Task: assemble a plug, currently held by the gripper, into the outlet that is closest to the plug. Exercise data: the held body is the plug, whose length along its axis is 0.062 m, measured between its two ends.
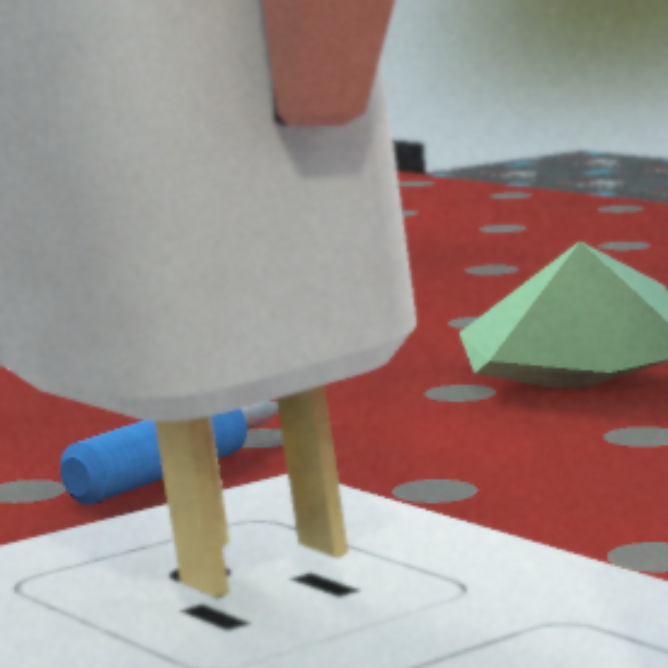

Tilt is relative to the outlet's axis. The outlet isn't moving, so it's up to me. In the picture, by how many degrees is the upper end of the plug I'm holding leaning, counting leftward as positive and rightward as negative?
6°

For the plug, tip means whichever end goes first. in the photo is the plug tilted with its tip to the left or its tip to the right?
right
